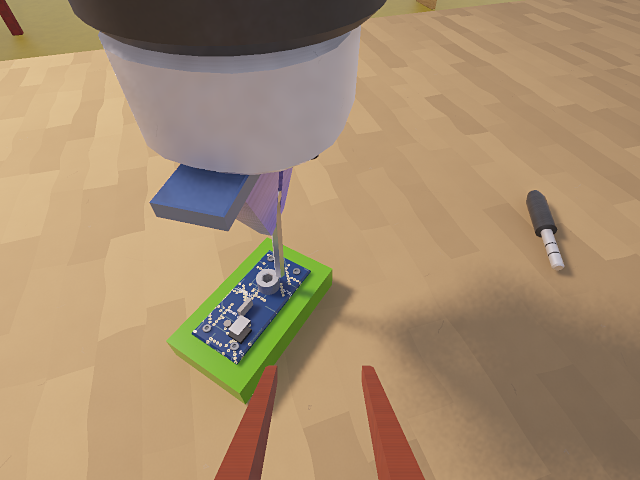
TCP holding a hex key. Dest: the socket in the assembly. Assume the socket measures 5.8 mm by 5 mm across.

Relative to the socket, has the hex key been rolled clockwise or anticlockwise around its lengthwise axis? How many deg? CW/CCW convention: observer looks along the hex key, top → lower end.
Hard to tell from this view: probably between 1 degree anticlockwise and 31 degrees anticlockwise. A closer look or another angle would help.
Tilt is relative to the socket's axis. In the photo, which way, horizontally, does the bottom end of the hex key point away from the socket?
Left
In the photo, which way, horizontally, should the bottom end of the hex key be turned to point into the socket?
Right
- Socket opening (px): [267, 277]
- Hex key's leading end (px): [279, 274]
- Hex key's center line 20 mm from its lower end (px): [277, 247]
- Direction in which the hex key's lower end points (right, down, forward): [-0.03, 0.68, 0.73]
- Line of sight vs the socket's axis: 37 degrees
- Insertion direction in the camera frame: [0.01, 0.66, 0.75]
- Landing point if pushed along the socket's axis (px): [280, 275]
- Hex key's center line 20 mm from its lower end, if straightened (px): [275, 248]
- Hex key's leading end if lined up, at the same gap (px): [267, 276]
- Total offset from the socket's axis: 7 mm
